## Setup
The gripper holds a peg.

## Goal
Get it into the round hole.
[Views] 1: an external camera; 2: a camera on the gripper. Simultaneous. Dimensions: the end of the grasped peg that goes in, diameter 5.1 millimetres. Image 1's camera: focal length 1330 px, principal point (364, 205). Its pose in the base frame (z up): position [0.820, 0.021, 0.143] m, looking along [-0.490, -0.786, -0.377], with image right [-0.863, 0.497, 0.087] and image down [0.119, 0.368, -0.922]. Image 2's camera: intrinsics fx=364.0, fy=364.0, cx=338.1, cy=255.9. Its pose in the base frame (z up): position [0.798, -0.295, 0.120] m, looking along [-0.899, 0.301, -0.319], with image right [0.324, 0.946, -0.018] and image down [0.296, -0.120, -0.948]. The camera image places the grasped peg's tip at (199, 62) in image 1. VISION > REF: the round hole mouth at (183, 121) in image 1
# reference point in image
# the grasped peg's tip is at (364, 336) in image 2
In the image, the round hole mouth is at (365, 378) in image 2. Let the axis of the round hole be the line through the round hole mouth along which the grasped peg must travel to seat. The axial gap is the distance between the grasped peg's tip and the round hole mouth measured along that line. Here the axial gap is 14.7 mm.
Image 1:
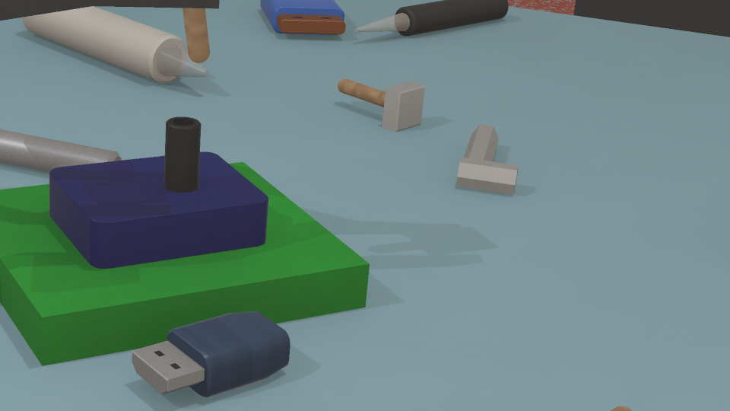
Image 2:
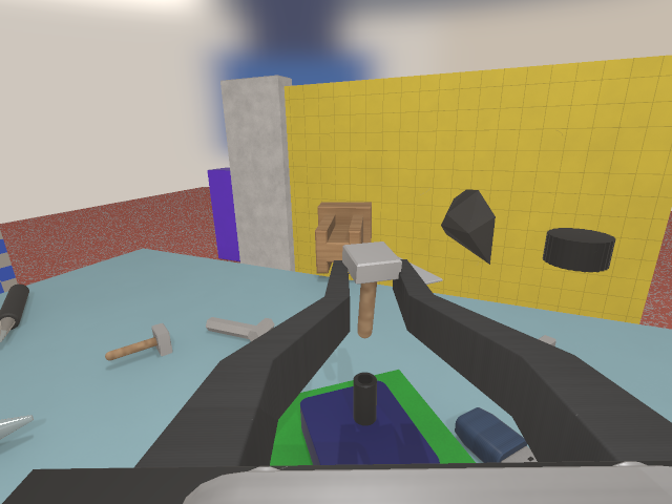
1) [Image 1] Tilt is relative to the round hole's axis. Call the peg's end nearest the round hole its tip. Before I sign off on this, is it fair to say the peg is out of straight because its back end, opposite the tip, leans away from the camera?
No
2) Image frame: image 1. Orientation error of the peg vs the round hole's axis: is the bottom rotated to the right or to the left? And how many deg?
8° right
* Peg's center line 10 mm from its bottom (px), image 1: (195, 21)
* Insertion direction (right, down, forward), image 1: [-0.09, 0.92, 0.38]
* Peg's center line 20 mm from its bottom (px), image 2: (368, 286)
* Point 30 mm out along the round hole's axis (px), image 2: (365, 299)
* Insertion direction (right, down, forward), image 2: [0.02, 0.95, 0.32]
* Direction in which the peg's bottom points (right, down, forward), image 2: [-0.04, 0.89, 0.46]
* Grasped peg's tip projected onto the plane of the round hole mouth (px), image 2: (364, 372)
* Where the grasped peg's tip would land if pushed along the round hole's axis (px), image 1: (197, 121)
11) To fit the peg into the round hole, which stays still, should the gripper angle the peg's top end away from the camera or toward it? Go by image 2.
Angle the top end 8 degrees away from the camera.
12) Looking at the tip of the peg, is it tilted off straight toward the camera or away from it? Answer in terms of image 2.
Away
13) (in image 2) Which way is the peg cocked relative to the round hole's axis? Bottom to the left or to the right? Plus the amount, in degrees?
4° left
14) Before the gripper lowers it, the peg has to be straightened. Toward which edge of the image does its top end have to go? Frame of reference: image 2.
Left
